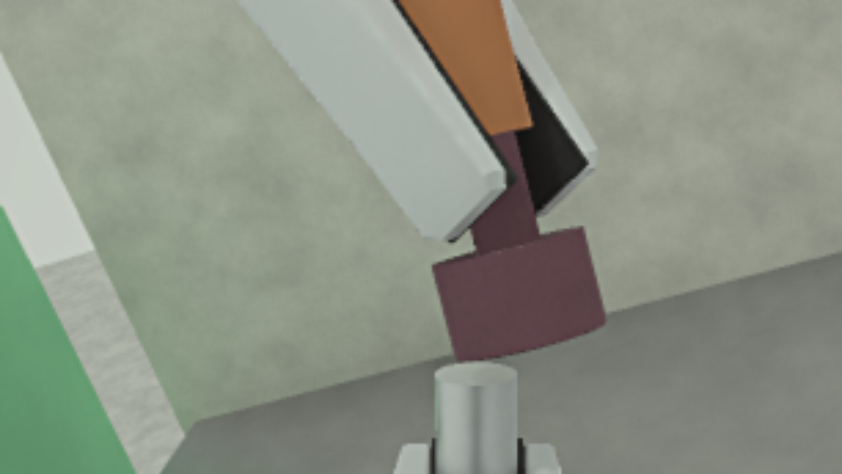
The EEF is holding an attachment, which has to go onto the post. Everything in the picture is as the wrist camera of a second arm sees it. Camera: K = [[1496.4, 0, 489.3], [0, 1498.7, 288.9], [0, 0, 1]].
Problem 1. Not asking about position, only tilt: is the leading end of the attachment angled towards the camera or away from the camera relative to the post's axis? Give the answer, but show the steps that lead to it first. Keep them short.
If it were straight, the attachment would be seen about 75° from end-on
It's seen about 84° from end-on
Its rear end leans 84 - 75 = 9° away from the camera, so its leading end points towards the camera
=> towards

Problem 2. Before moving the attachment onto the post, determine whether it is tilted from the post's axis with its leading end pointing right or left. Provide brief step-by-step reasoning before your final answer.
Leading end at [531, 341]
30 mm back along its center line: [470, 102]
If it were straight, that would be at [530, 95]
The difference has a component of 59.4 px left
At about 8.36 px/mm, that's 59.4 / 8.36 = 7.1 mm
Its rear end leans asin(7.1 / 30) = 14° that way, so its leading end points right
=> right

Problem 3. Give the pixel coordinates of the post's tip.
[475, 373]

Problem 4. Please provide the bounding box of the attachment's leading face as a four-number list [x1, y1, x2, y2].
[456, 320, 607, 362]

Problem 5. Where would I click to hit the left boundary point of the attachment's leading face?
[455, 360]

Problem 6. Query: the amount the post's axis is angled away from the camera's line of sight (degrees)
74°

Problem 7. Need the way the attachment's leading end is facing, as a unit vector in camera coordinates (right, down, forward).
[0.25, 0.97, 0.07]

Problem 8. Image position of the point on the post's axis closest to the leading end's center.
[475, 333]

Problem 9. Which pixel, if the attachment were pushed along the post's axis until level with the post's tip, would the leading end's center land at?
[531, 382]
